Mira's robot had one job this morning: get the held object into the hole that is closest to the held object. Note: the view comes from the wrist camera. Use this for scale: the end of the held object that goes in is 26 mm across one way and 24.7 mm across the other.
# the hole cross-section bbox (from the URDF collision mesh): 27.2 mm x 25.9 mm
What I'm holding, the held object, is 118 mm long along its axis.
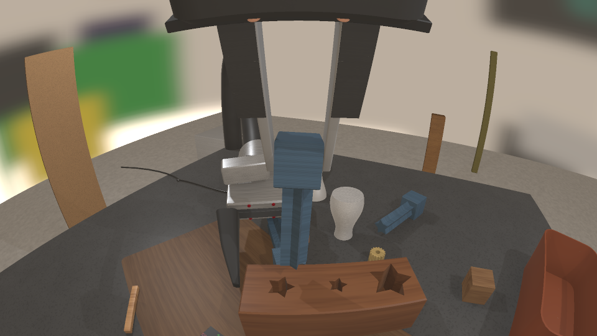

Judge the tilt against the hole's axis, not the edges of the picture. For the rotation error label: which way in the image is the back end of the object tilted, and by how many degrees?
Right, 4°
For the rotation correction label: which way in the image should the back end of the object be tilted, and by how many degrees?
Left, 4°
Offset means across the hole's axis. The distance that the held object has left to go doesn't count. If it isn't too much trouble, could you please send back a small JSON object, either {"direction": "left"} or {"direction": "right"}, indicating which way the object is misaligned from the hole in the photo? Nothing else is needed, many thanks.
{"direction": "right"}
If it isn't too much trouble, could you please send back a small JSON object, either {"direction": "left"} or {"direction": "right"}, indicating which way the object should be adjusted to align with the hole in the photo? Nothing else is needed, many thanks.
{"direction": "left"}
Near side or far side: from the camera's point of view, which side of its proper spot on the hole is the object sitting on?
Far side
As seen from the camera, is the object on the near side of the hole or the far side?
far
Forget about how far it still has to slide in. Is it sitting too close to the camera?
No
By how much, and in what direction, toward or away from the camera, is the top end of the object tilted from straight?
5° away from the camera
